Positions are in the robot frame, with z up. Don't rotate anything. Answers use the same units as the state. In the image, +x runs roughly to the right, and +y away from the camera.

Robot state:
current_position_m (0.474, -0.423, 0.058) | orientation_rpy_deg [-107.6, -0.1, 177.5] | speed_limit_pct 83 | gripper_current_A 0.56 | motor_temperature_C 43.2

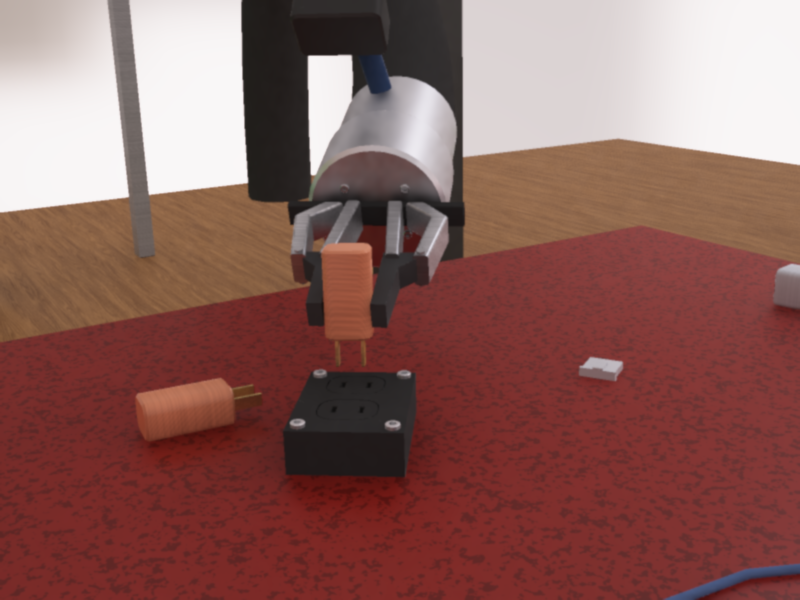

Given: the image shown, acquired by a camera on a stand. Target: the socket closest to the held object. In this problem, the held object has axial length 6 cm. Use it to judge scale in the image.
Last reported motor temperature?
43.2 C
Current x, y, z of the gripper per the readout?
(0.474, -0.423, 0.058)
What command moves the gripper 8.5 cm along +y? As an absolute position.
(0.474, -0.338, 0.058)
